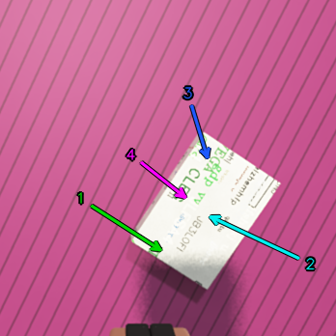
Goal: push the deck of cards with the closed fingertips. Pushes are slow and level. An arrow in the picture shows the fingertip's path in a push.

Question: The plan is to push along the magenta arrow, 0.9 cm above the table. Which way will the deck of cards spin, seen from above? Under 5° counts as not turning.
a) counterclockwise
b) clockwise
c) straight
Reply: c
